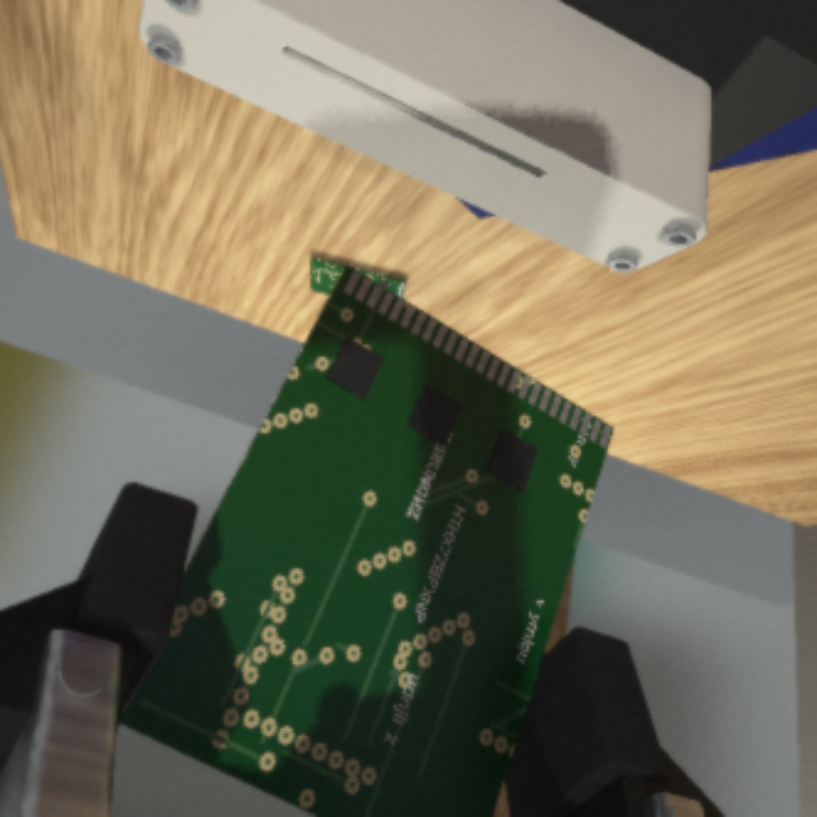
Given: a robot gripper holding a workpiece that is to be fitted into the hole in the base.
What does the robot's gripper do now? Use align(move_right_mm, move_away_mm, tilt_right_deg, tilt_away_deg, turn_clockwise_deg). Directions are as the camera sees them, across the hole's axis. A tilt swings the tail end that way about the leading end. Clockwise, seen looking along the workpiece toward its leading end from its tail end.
align(-18.9, -7.1, 11, -2, 0)
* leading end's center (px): (483, 349)
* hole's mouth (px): (418, 115)
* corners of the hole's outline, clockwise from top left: (286, 47), (544, 172), (538, 176), (283, 53)
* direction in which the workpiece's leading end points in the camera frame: [0.43, -0.81, 0.41]

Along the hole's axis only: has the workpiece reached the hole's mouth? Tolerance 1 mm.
no
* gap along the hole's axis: 36.6 mm
